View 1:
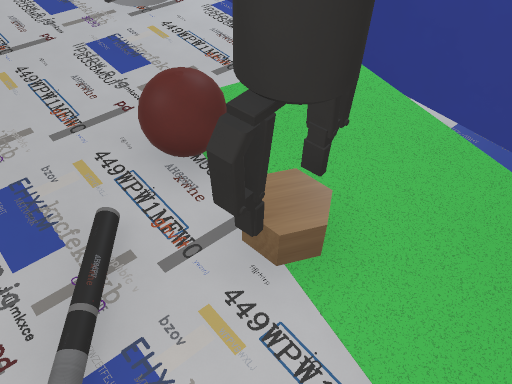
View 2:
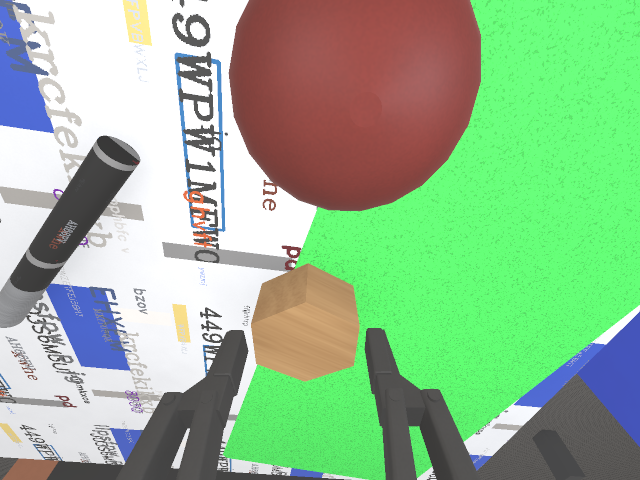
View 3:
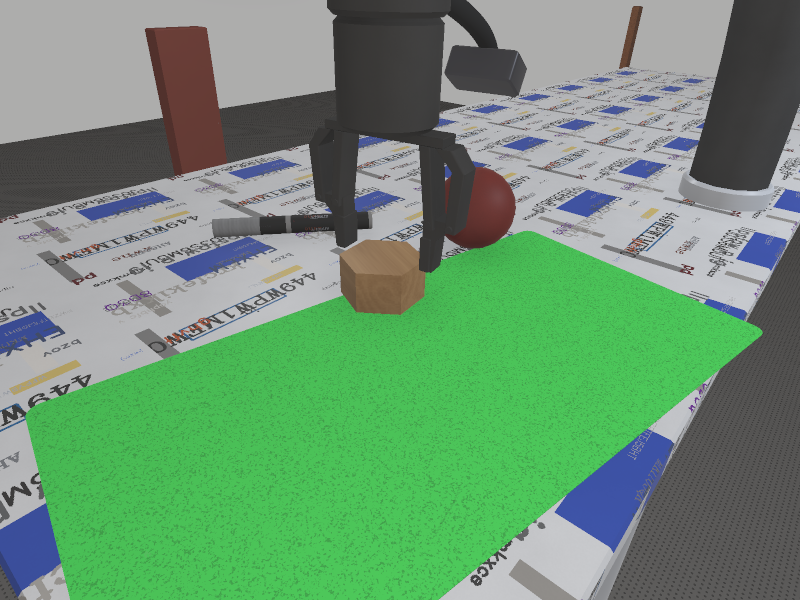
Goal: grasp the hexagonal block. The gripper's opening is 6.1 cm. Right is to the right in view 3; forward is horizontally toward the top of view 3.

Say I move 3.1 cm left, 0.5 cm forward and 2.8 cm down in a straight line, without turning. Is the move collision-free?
No.
